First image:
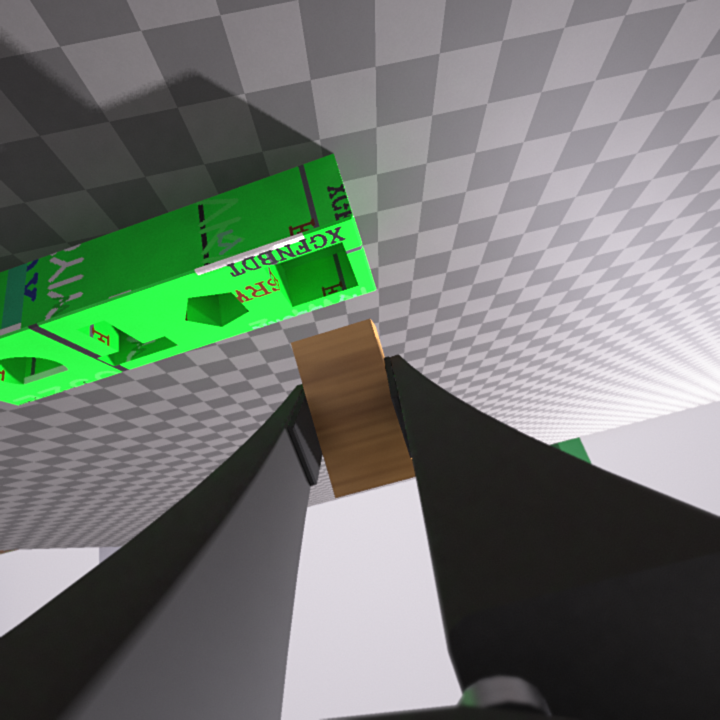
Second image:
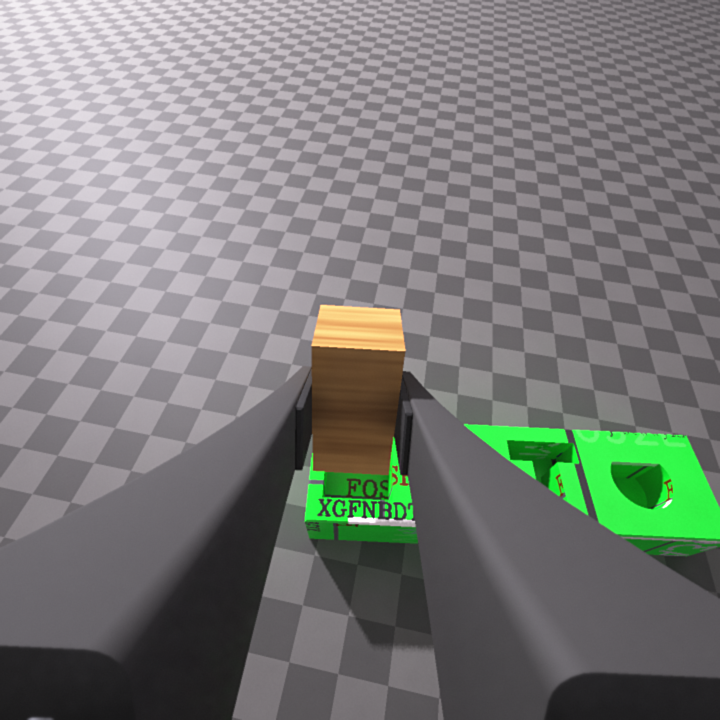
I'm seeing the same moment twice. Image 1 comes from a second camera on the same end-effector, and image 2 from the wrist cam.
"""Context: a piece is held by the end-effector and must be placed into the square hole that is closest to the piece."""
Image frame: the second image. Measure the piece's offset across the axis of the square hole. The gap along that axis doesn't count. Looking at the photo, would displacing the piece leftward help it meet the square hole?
No
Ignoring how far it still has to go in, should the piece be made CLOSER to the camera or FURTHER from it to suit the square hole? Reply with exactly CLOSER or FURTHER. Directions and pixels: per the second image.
FURTHER
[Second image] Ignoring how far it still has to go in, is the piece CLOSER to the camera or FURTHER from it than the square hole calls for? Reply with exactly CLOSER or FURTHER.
CLOSER
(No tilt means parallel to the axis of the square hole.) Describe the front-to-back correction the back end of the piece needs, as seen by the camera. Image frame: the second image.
Leaning toward the camera
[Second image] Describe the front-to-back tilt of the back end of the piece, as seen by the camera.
Leaning away from the camera
